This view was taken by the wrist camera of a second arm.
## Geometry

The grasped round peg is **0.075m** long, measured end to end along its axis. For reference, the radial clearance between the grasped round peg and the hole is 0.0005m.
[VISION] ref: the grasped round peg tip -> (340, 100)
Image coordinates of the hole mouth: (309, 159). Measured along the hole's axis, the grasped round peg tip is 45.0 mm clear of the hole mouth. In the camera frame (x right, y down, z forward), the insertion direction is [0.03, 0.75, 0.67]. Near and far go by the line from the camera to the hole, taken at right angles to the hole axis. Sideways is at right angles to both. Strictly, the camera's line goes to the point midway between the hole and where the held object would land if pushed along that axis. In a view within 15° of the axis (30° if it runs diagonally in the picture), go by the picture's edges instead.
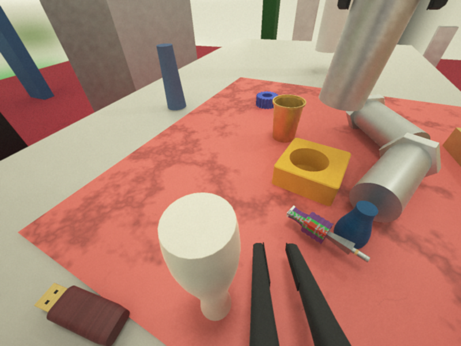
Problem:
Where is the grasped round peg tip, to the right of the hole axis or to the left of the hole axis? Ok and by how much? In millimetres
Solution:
9 mm right
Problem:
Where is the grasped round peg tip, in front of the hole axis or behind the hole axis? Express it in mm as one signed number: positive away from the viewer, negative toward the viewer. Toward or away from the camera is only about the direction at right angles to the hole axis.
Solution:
+17
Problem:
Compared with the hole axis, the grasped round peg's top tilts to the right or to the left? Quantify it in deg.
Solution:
5.3° right
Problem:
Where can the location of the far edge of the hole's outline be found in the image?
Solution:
(312, 149)
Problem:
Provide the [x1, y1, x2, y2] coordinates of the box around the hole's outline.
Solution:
[289, 148, 329, 171]
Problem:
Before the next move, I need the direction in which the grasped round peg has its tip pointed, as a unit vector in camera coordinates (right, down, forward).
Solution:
[-0.05, 0.71, 0.70]
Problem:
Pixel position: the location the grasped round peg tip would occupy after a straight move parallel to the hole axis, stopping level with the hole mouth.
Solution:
(323, 151)
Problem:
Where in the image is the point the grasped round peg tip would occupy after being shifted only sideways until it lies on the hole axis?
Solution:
(323, 107)
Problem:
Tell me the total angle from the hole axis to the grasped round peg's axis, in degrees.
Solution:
5.4
